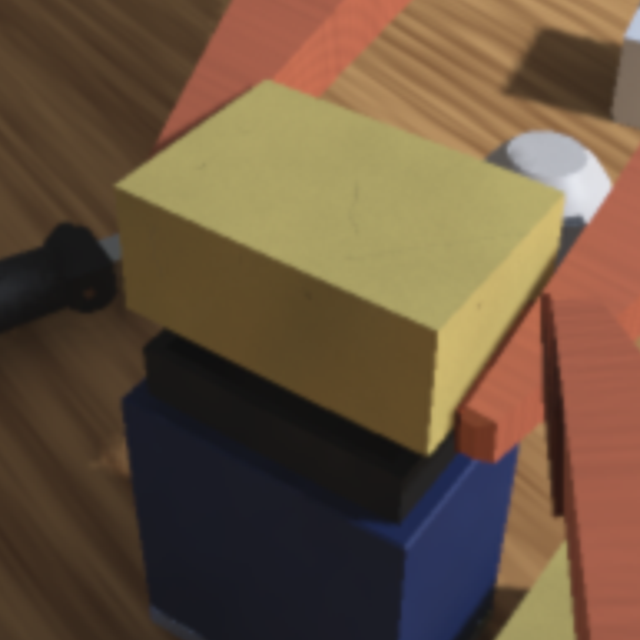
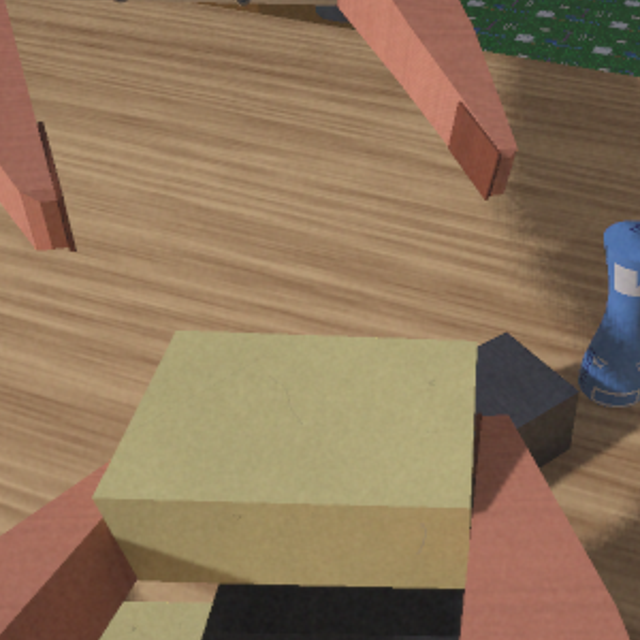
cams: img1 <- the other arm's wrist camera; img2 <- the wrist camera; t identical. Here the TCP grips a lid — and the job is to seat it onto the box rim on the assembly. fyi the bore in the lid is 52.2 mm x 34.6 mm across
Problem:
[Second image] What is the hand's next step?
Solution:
Shift the lid 3.7 mm right and 6.3 mm towards the camera. Then guide it straight on.
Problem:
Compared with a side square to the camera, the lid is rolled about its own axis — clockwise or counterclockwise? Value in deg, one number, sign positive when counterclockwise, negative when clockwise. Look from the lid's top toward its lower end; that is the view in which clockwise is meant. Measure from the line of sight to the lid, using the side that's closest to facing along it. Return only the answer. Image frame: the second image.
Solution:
-19
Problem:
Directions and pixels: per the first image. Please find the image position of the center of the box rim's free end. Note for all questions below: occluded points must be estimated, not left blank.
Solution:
[325, 351]
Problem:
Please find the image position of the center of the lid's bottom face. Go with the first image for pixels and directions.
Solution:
[337, 312]
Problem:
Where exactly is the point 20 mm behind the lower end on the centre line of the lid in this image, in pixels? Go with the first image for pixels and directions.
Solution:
[340, 208]
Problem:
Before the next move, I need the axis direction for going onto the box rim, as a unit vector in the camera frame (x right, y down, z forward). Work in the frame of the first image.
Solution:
[-0.07, 0.80, 0.60]
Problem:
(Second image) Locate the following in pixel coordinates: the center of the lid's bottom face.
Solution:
[325, 495]
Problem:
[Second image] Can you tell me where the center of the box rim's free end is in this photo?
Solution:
[358, 562]
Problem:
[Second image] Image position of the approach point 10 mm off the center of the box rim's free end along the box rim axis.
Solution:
[353, 533]
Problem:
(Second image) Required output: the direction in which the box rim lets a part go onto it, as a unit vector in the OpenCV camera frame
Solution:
[-0.04, 0.73, 0.69]
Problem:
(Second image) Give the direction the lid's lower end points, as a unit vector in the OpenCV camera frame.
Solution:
[-0.05, 0.72, 0.69]
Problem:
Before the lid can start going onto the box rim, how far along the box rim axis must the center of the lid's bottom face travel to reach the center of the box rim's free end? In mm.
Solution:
15.0 mm
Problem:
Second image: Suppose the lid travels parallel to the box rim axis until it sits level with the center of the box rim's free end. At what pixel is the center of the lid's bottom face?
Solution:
[334, 540]
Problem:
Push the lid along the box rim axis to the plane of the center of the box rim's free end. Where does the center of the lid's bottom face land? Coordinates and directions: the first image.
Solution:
[336, 381]
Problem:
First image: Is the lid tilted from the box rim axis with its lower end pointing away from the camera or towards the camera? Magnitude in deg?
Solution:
0 deg
